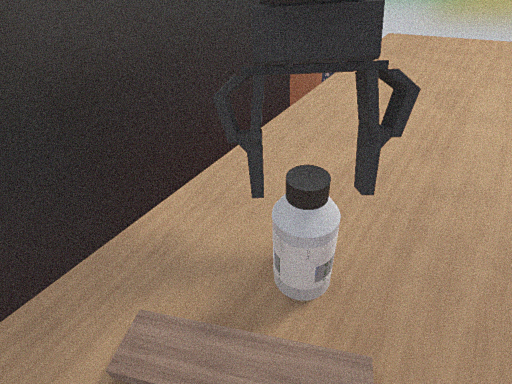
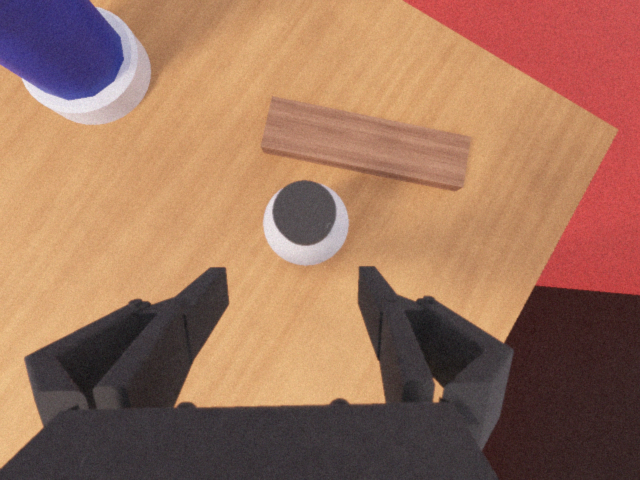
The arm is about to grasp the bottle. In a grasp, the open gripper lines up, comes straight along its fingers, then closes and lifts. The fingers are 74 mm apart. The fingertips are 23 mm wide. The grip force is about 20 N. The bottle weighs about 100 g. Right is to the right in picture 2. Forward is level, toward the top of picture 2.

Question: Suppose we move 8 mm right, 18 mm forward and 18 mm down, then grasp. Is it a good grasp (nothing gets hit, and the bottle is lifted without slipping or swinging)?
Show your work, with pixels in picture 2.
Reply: Open fingertips: (249, 256) and (364, 255)
Their height above the table: 44 mm
Way in: clear.
The fingers overlap it by 34 mm from their tips.
Width at the pads: 43 mm
Once gripped, the pads press on it about 15° from head-on.
Weight: about 100 g
Center of mass: (307, 229)
The pads can hold that.
Answer: Yes
